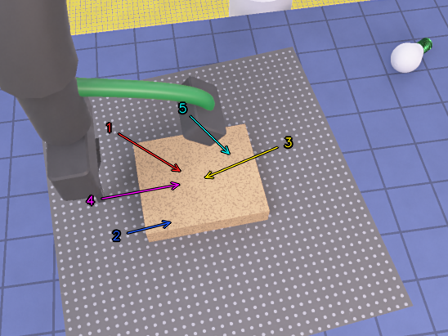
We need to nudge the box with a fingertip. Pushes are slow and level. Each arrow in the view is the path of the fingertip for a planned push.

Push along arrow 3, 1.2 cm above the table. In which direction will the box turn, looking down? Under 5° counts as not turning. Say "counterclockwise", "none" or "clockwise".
none
